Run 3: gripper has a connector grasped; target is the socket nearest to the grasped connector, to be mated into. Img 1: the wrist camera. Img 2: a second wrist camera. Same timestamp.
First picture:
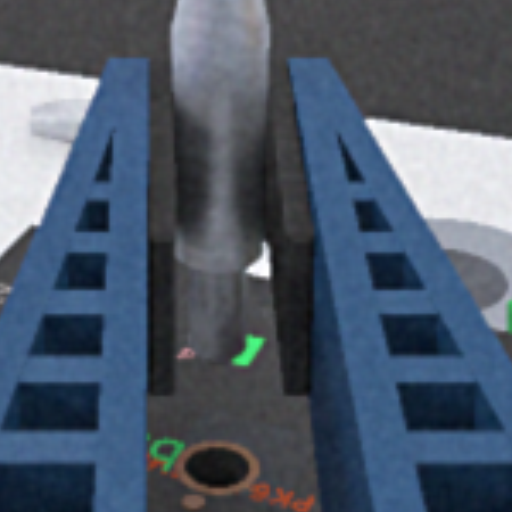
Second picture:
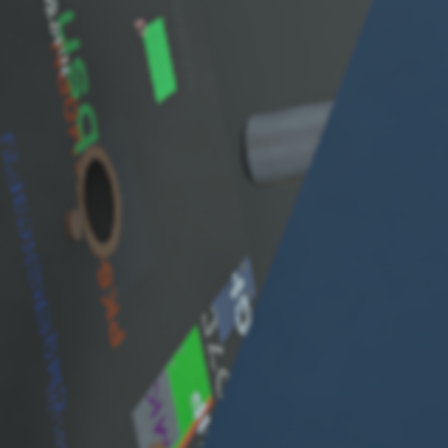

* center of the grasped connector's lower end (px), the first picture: (217, 352)
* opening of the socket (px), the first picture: (217, 467)
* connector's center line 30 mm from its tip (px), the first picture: (220, 58)
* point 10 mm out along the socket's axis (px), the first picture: (218, 374)
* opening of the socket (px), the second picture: (99, 200)
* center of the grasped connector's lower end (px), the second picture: (247, 154)
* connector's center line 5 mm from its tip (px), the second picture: (313, 143)
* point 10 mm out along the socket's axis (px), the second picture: (231, 177)
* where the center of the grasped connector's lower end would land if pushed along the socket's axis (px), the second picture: (106, 180)
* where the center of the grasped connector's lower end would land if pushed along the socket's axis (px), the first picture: (216, 452)
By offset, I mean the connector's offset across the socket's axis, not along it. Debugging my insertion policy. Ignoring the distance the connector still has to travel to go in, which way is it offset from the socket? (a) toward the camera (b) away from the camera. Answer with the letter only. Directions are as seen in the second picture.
b
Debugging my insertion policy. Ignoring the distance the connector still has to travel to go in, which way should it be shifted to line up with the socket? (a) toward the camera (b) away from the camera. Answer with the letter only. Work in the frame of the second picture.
a
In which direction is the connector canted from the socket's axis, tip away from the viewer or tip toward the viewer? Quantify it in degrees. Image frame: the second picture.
0°
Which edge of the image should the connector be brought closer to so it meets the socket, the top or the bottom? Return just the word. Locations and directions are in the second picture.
bottom
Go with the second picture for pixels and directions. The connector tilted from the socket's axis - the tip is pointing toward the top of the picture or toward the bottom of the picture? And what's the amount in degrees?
0°
